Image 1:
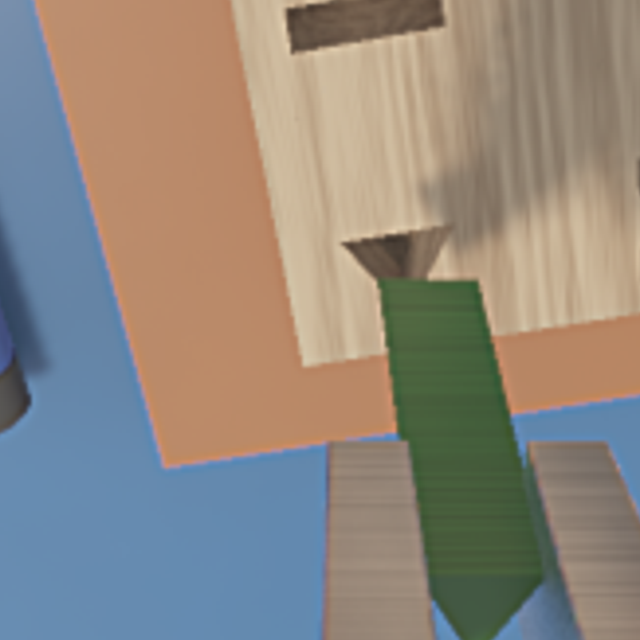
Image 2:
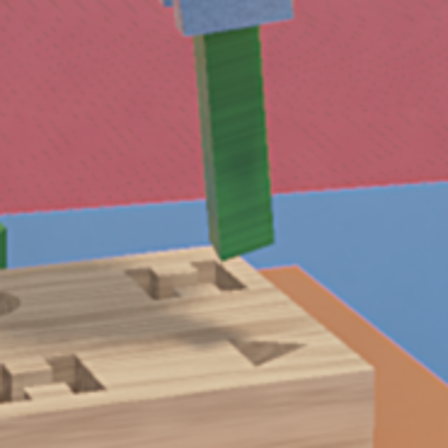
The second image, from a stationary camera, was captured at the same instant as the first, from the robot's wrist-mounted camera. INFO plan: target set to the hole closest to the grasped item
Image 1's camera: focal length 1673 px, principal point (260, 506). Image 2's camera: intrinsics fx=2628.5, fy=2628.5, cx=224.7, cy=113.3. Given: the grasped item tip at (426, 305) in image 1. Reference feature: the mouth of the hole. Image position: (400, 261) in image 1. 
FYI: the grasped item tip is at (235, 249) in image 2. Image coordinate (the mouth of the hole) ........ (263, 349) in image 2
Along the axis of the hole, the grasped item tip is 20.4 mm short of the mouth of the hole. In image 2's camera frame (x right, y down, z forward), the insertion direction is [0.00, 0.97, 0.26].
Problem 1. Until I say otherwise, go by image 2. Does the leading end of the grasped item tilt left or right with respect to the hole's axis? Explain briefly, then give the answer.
Leading end at (235, 249)
30 mm back along its center line: (223, 99)
If it were straight, that would be at (235, 98)
The difference has a component of 11.8 px left
At about 5.28 px/mm, that's 11.8 / 5.28 = 2.2 mm
Its tail end leans asin(2.2 / 30) = 4° that way, so its leading end points right
Answer: right
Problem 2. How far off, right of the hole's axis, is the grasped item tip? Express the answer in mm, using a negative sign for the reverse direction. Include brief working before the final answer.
Leading end at (235, 249), hole at (263, 349)
Gap along the axis ≈ 20.4 mm
Pushed straight in, it lands at (234, 349)
Its miss has a component of 29.0 px left
Scale that way ≈ 5.15 px/mm
Offset = 29.0 / 5.15 = 5.6 mm
Answer: -5.6
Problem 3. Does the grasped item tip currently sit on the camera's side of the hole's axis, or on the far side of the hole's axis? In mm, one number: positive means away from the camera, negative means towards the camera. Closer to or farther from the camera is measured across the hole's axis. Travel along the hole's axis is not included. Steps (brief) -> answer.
Image 2: leading end at (235, 249), hole at (263, 349)
Image 1: leading end at (426, 305), hole at (400, 261)
Let g be the gap along the axis, d the offset away from image 2's camera, and s the offset to the right in image 2
s ≈ -5.6 mm
In image 2 it looks 19.3 mm out along the axis: 0.94 g + 0.34 d = 19.3
In image 1 it looks 2.4 mm across the axis (right is positive): 0.93 d - 0.37 s = 2.4
Solving: g = 20.4 mm, d = 0.4 mm
Answer: +0.4
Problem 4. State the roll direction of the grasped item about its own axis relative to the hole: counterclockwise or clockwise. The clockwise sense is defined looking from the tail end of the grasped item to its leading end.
clockwise
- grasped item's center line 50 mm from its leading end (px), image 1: (464, 519)
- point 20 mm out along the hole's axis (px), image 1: (413, 337)
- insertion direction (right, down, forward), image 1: [-0.02, -0.64, 0.77]
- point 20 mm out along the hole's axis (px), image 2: (264, 251)
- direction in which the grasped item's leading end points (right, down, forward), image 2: [0.07, 0.96, 0.29]
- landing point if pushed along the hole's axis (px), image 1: (412, 228)
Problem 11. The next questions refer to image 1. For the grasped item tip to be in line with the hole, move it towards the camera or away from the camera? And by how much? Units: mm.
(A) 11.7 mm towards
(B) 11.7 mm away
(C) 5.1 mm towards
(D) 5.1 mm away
D
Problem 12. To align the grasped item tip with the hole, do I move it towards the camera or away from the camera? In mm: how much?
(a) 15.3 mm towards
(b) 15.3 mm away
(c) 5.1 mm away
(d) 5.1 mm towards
c
